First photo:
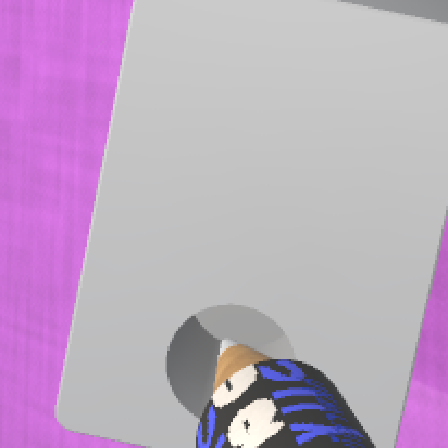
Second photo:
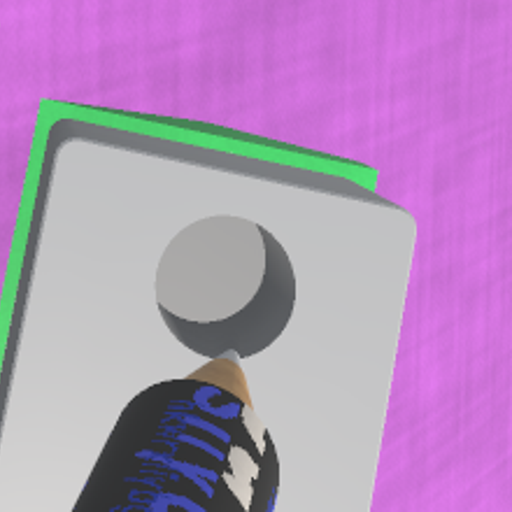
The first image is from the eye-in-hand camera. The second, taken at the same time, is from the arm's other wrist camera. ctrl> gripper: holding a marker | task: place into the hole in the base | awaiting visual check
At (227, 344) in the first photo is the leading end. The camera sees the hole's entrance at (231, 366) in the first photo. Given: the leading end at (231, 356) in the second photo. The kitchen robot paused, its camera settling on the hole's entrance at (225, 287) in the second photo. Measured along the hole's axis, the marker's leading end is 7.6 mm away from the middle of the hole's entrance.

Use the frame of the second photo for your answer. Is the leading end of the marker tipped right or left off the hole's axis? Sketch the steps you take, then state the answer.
Leading end at (231, 356)
30 mm back along its center line: (196, 456)
If it were straight, that would be at (273, 422)
The difference has a component of 75.8 px left
At about 8.91 px/mm, that's 75.8 / 8.91 = 8.5 mm
Its rear end leans asin(8.5 / 30) = 16° that way, so its leading end points right
So: right
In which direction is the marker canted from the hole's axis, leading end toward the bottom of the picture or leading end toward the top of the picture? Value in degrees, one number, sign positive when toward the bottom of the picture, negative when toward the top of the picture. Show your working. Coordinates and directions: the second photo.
Leading end at (231, 356)
30 mm back along its center line: (196, 456)
If it were straight, that would be at (273, 422)
The difference has a component of 38.7 px toward the bottom of the picture
At about 9.29 px/mm, that's 38.7 / 9.29 = 4.2 mm
Its rear end leans asin(4.2 / 30) = 8° that way, so its leading end points toward the top of the picture
So: -8
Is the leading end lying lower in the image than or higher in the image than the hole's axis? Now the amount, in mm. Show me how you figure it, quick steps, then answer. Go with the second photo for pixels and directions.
Leading end at (231, 356), hole at (225, 287)
Gap along the axis ≈ 7.6 mm
Pushed straight in, it lands at (223, 343)
Its miss has a component of 55.8 px toward the bottom of the picture
Scale that way ≈ 7.48 px/mm
Offset = 55.8 / 7.48 = 7.5 mm
So: lower, 7.5 mm
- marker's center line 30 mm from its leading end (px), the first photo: (270, 432)
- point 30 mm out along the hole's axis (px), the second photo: (263, 337)
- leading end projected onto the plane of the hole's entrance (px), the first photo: (233, 318)
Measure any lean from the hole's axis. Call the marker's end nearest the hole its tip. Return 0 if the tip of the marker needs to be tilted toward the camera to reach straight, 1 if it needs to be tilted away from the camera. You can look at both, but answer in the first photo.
0
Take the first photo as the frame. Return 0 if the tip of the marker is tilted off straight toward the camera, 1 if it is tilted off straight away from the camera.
1
